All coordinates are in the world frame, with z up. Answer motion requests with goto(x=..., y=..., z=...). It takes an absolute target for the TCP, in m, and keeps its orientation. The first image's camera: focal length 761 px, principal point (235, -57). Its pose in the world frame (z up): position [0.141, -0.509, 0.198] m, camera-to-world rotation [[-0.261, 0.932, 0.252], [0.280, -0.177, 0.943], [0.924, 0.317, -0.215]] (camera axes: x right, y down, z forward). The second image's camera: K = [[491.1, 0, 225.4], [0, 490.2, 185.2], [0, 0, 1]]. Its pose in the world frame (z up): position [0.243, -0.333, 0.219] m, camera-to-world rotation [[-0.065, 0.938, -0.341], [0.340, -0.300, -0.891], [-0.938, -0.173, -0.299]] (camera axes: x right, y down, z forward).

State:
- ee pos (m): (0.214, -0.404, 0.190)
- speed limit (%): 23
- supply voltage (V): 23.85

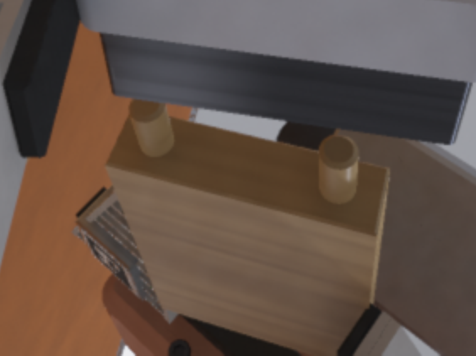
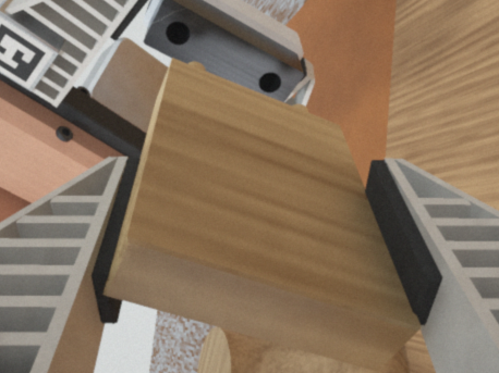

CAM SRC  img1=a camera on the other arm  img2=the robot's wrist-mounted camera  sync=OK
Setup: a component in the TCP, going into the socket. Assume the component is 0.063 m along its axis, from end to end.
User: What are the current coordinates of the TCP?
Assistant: (0.214, -0.404, 0.190)
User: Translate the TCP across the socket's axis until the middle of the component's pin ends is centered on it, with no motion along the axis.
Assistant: goto(x=0.213, y=-0.403, z=0.195)
